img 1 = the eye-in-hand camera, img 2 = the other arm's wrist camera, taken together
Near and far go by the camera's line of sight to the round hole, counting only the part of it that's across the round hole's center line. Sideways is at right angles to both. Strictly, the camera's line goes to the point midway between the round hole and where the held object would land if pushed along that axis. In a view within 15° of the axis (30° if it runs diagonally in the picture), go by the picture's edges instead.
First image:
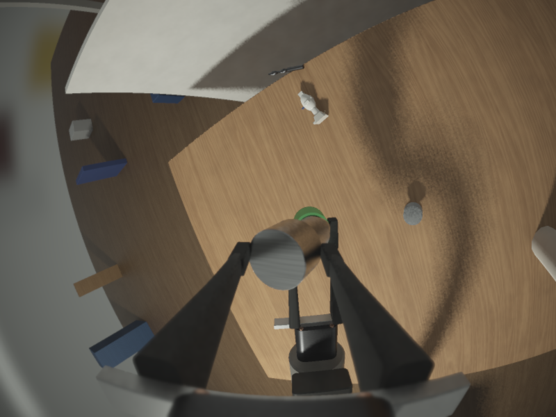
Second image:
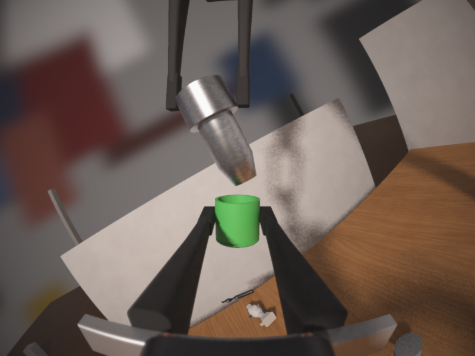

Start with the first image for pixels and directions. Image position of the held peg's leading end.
(320, 227)
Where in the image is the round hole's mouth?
(312, 230)
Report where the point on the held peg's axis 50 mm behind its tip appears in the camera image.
(294, 246)
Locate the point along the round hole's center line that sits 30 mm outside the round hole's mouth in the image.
(315, 240)
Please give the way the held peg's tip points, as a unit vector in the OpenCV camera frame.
[0.49, -0.19, 0.85]
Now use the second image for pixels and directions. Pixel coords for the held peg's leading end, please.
(245, 180)
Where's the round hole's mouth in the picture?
(237, 198)
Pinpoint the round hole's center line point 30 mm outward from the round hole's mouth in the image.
(237, 156)
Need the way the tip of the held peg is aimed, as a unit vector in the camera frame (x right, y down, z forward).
[0.46, 0.89, 0.08]
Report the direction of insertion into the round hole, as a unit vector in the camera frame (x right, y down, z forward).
[0.00, 0.99, 0.11]
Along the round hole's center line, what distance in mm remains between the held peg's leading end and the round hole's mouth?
12.6 mm
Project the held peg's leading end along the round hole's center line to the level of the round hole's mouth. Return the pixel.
(245, 197)
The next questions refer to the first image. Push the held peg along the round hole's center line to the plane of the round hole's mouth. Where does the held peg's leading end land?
(318, 224)
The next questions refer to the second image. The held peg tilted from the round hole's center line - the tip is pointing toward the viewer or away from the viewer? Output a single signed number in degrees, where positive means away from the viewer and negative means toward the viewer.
-1
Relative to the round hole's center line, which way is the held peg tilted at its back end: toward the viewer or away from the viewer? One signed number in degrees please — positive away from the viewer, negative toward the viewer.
1
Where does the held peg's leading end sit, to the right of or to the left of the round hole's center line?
Right
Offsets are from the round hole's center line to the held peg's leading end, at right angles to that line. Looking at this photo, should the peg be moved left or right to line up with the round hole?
It should be moved left.
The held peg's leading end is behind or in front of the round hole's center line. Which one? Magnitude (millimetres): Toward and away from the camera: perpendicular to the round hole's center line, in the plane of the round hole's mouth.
Behind, 5.1 mm
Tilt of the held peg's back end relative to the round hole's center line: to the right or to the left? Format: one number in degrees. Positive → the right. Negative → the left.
-27
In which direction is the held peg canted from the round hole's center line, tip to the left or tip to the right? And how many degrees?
Right, 27°
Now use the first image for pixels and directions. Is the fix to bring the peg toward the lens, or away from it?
Away from the lens, 2.9 mm.
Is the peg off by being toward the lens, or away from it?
Toward the lens, 2.9 mm.
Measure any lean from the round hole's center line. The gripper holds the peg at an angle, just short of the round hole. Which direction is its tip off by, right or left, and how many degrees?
Right, 25 degrees
